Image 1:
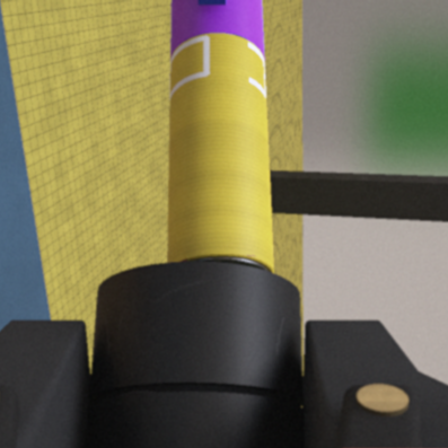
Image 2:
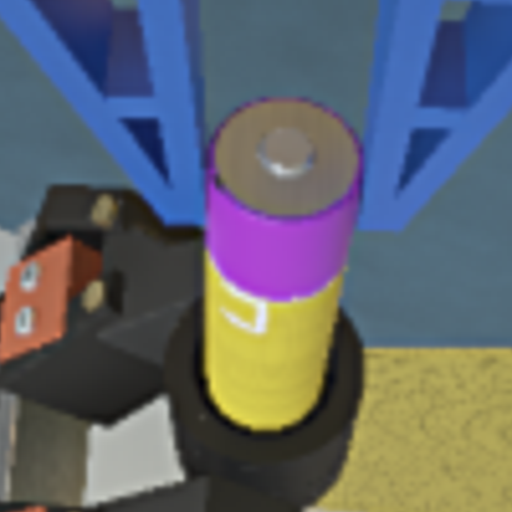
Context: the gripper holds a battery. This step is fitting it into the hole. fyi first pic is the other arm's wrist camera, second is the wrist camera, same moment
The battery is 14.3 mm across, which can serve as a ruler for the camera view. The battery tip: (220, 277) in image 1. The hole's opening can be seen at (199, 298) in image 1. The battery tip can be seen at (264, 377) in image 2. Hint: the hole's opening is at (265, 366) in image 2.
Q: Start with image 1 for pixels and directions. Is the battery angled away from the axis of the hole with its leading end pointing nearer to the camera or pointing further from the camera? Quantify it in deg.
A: Nearer, 1.4°
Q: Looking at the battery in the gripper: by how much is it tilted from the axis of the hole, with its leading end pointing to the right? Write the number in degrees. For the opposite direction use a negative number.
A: +1.5
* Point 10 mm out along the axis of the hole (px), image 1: (201, 228)
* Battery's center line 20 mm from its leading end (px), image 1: (218, 148)
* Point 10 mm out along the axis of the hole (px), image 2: (266, 334)
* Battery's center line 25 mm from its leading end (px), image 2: (274, 284)
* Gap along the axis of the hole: 2.9 mm
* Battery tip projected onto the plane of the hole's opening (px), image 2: (264, 385)
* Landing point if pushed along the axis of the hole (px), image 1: (220, 298)
